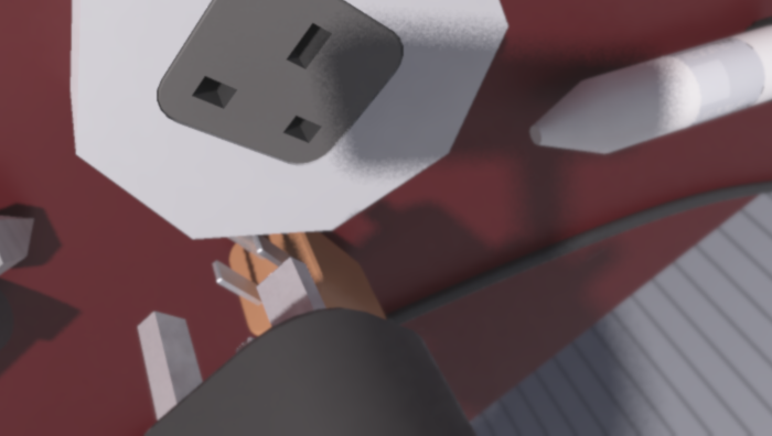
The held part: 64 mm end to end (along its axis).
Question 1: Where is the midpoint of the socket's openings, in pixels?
[287, 76]

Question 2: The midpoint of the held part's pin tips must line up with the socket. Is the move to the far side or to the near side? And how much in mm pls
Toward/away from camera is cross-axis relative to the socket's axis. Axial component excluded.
13.9 mm to the near side

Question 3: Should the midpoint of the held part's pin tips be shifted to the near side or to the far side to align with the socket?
near side

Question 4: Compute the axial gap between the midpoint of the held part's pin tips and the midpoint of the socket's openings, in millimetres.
36.4

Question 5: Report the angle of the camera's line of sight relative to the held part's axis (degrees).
56

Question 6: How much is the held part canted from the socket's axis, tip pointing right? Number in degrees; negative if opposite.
-2

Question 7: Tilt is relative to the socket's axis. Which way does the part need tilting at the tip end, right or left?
Right

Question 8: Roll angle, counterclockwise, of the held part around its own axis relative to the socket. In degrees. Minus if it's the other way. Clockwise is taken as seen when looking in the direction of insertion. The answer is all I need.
-12

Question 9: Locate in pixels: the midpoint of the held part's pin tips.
[249, 300]

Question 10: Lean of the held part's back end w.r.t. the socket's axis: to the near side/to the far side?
far side

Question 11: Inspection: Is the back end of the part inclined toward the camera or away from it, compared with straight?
The back end is inclined 2° away from the camera.

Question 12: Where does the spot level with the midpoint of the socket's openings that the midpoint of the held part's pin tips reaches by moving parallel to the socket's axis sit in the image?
[206, 164]

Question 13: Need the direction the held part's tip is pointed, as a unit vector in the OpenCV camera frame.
[-0.40, -0.66, 0.64]

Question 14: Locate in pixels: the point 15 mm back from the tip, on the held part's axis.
[277, 376]
